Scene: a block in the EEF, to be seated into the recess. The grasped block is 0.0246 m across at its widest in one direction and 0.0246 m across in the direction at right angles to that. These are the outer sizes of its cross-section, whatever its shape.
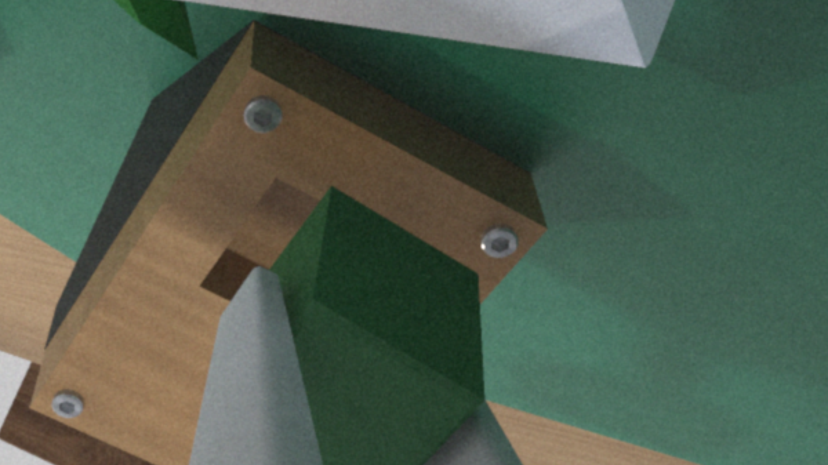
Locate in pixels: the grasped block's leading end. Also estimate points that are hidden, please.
(357, 287)
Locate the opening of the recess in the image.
(301, 266)
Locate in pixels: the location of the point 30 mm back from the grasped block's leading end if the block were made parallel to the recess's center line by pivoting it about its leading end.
(366, 426)
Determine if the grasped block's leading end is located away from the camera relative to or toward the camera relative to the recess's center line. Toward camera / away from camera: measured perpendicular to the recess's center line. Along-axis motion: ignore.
Toward
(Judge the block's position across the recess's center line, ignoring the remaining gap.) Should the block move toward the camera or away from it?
away
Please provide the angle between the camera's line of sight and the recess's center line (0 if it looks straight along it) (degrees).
35 degrees
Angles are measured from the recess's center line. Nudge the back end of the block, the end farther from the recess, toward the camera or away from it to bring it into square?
Away from it
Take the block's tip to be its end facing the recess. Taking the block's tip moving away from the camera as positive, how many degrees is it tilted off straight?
4°
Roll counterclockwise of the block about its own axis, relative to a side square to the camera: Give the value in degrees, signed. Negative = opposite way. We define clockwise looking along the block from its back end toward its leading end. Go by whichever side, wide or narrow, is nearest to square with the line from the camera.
-28
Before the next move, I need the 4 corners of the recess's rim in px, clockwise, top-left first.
(276, 177), (407, 246), (324, 348), (199, 286)
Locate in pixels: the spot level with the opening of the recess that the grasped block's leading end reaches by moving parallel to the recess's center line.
(351, 203)
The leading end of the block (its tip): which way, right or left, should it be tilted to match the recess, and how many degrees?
Left, 5°
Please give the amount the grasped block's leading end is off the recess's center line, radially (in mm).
14.8 mm
